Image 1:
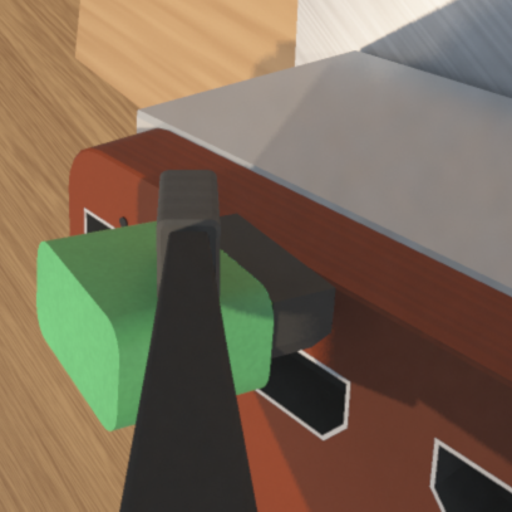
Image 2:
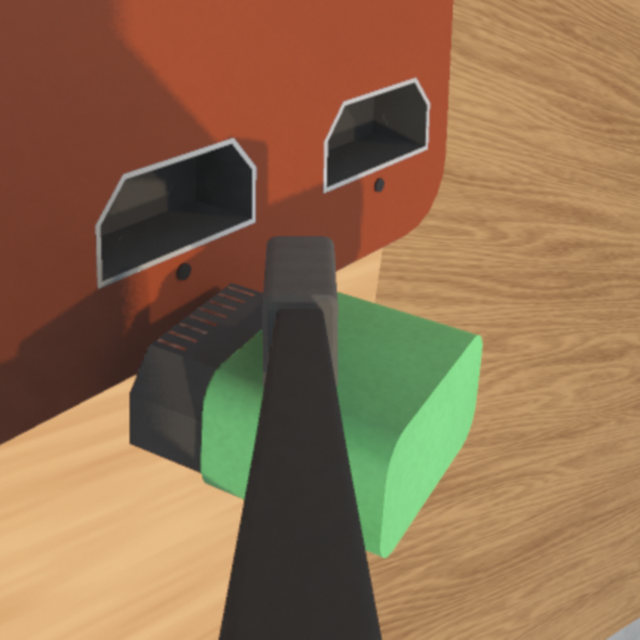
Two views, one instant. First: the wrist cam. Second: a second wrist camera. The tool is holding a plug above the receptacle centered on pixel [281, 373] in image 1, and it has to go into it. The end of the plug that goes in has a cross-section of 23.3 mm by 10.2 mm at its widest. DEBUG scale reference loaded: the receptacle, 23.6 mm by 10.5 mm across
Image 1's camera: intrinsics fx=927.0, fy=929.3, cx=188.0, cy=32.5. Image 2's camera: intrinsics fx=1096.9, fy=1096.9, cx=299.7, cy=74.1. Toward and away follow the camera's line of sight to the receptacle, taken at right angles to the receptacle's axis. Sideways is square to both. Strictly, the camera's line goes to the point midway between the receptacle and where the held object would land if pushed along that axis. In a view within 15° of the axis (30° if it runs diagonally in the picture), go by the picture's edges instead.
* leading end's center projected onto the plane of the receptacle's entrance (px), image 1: (295, 275)
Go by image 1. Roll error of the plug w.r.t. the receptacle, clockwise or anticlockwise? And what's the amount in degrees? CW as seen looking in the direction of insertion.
anticlockwise, 1°
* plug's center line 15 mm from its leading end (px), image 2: (306, 392)
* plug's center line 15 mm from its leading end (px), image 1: (182, 304)
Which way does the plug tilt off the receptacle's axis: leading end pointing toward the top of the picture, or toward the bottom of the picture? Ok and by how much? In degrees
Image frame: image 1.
down, 10°
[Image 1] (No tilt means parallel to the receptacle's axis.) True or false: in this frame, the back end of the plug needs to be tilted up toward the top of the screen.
False
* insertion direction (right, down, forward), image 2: [-0.77, -0.17, 0.62]
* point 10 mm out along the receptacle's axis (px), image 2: (247, 227)
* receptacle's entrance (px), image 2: (181, 204)
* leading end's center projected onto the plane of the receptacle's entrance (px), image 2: (173, 343)
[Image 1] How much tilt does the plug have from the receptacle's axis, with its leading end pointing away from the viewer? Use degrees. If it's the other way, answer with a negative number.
-6
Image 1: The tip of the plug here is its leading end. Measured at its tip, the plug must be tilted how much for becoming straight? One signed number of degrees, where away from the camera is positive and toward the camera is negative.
+6°
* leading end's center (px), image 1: (281, 281)
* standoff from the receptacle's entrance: 2.7 mm
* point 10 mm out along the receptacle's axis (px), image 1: (229, 402)
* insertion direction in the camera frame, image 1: [0.77, -0.17, 0.62]
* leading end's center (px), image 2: (190, 351)
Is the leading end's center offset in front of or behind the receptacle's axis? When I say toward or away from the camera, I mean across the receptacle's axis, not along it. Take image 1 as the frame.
in front
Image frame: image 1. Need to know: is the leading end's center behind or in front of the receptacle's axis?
in front
